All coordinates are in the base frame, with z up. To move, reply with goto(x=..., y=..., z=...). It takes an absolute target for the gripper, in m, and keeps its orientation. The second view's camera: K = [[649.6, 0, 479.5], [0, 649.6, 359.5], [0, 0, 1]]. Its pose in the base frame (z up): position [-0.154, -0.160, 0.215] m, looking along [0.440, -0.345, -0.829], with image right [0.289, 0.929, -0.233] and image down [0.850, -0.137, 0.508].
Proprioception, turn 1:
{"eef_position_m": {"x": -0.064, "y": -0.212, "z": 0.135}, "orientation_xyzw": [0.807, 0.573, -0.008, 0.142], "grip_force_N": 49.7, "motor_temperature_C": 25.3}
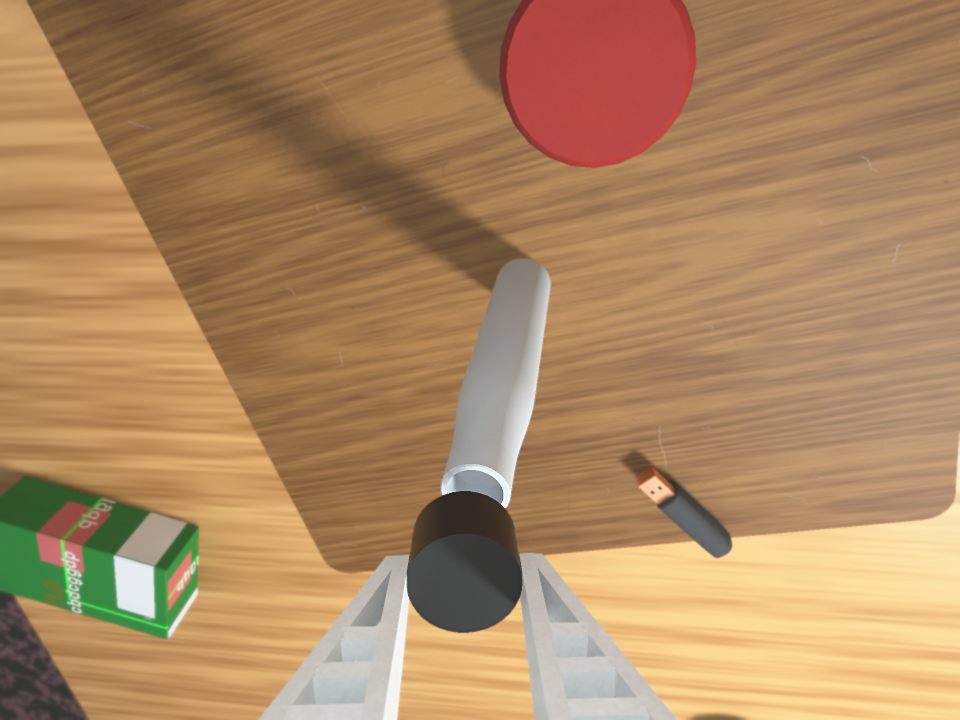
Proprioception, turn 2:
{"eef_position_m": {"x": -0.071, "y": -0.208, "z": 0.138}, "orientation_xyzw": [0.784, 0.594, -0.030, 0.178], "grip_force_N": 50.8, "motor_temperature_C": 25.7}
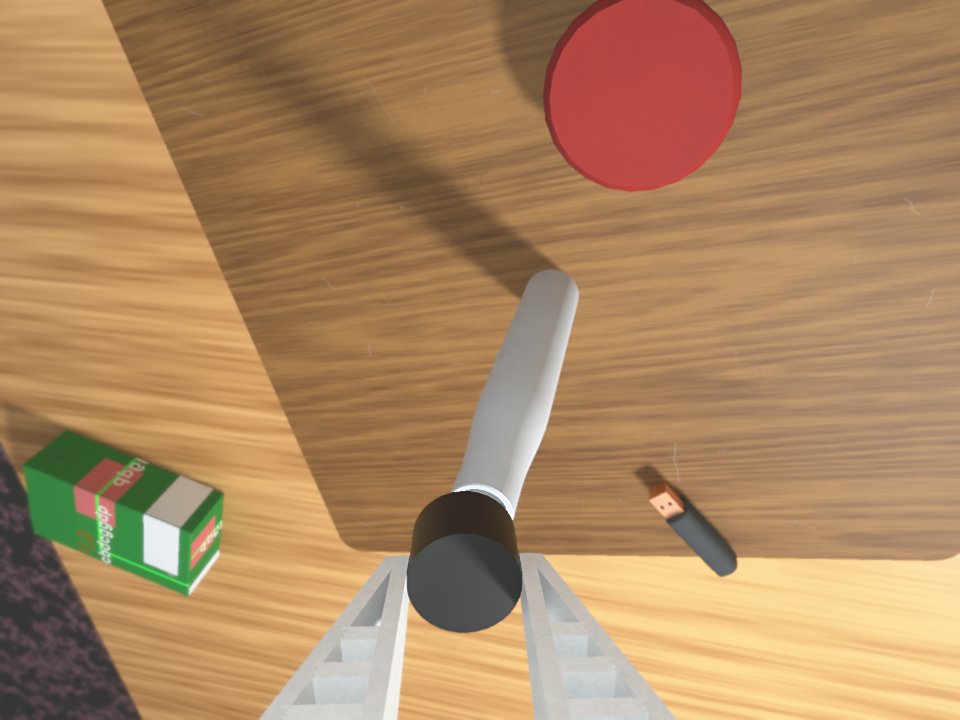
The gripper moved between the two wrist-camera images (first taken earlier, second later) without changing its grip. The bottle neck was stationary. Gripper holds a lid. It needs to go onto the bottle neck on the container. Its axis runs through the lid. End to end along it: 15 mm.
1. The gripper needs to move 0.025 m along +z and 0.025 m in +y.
goto(x=-0.071, y=-0.183, z=0.163)
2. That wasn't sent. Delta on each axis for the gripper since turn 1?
{"x": -0.007, "y": 0.004, "z": 0.003}
